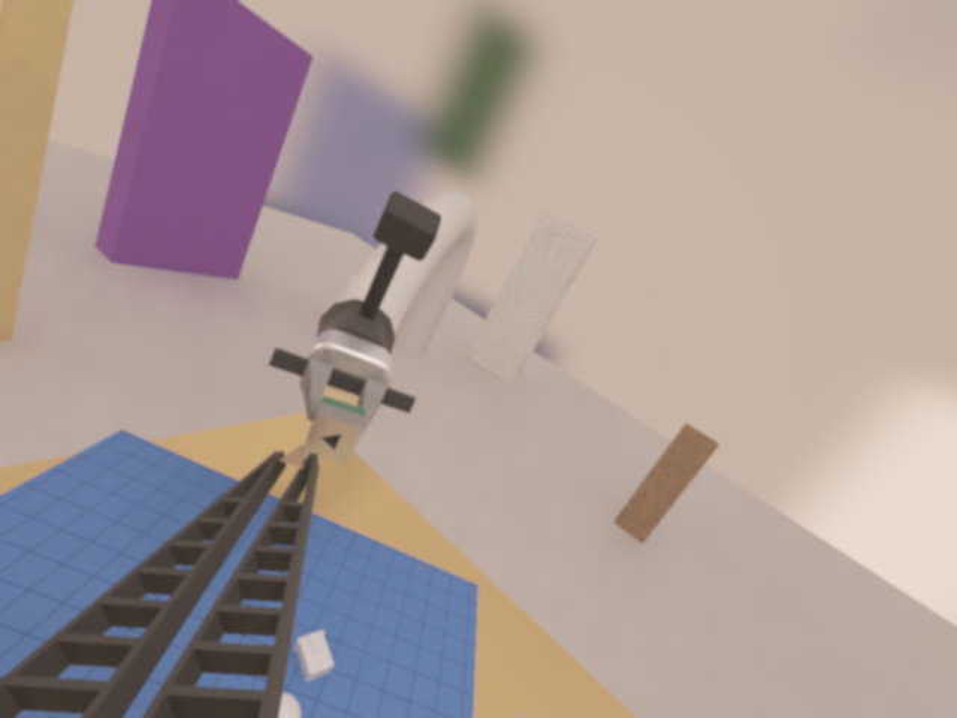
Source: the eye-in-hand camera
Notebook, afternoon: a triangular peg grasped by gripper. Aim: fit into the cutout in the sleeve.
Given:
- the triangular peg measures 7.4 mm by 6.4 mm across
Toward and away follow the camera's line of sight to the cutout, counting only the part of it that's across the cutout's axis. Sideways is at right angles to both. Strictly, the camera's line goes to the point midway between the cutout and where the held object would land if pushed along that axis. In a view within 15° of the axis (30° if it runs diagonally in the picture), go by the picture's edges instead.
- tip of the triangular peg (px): [298, 455]
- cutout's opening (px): [332, 440]
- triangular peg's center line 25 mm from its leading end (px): [297, 456]
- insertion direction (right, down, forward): [-0.22, -0.28, 0.93]
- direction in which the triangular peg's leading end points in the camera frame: [-0.36, 0.19, 0.91]
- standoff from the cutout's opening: 6.9 mm
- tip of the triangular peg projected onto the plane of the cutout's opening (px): [301, 447]
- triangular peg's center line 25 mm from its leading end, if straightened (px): [286, 487]
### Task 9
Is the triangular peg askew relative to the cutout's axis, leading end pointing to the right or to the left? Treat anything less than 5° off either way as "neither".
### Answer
neither
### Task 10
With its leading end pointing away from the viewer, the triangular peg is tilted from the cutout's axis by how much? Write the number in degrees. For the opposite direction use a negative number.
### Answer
28.7
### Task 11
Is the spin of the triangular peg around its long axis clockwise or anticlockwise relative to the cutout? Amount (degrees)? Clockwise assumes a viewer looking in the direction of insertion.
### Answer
26.8° anticlockwise
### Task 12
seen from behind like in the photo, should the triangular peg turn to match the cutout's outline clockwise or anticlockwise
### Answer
clockwise
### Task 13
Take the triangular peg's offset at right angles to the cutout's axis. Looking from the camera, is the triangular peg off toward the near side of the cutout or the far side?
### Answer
Far side
